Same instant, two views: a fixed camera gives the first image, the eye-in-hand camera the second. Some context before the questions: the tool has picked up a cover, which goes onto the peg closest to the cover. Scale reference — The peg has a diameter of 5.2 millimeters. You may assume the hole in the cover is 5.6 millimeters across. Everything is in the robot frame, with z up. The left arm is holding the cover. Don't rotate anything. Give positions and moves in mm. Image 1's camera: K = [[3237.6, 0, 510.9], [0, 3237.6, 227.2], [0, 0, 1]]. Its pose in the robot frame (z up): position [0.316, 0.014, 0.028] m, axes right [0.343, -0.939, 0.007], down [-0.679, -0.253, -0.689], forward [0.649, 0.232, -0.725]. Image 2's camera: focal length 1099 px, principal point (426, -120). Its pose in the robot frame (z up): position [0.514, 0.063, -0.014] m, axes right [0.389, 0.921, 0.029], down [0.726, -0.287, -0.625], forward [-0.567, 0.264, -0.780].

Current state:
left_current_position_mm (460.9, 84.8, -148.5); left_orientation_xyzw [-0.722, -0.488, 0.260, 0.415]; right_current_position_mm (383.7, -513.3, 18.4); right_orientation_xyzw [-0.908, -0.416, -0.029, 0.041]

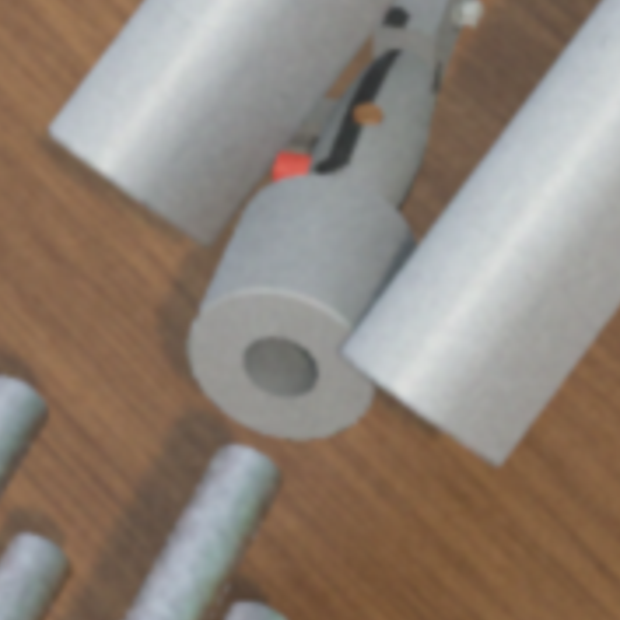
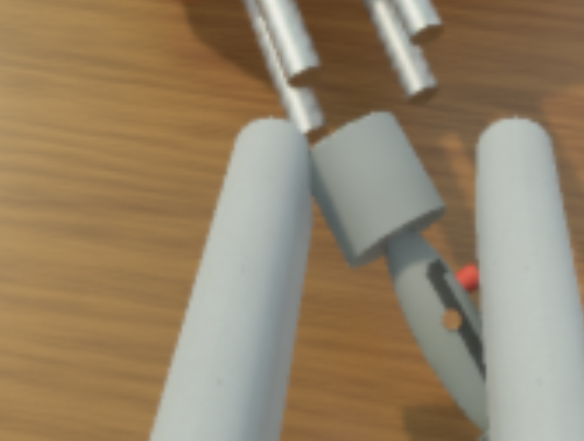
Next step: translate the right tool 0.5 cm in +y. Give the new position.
(383.7, -508.3, 18.4)
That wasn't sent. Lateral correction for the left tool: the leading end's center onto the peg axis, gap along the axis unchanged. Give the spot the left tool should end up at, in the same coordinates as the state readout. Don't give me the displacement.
(460.9, 82.8, -147.6)
